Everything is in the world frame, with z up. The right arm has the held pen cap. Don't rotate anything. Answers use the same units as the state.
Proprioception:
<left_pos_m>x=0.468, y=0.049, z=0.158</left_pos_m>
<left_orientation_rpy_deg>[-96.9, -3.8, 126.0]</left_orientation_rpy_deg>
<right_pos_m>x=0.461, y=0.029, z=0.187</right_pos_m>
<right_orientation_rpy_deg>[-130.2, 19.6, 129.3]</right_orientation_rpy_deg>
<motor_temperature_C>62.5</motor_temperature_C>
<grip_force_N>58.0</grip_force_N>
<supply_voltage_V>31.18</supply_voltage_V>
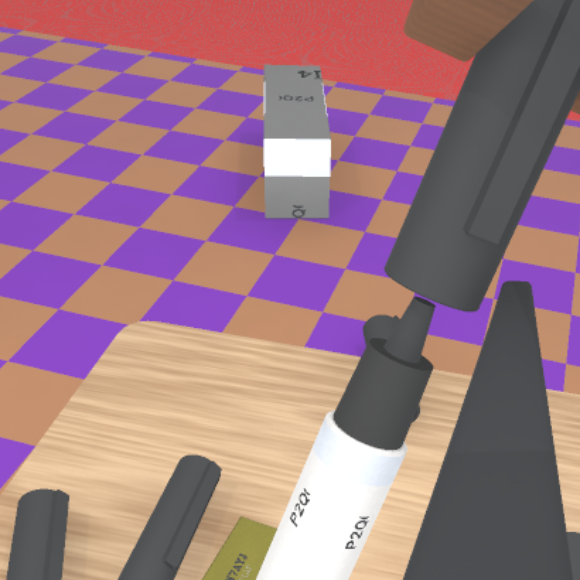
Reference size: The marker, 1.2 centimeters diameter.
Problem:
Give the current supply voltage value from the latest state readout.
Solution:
31.18 V

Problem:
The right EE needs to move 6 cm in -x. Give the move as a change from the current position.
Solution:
x=-0.060, y=0.000, z=0.000
